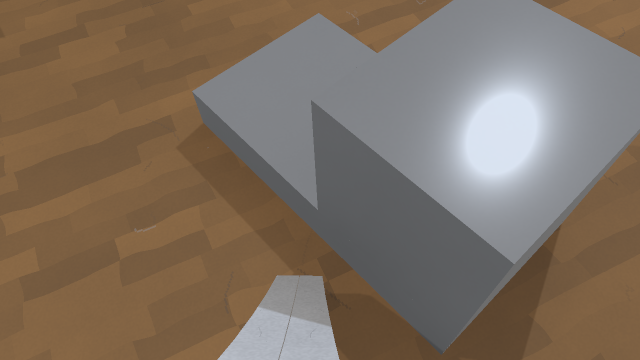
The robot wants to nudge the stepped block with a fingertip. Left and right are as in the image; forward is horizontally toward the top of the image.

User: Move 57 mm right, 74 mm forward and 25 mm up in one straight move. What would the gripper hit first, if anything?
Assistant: The stepped block
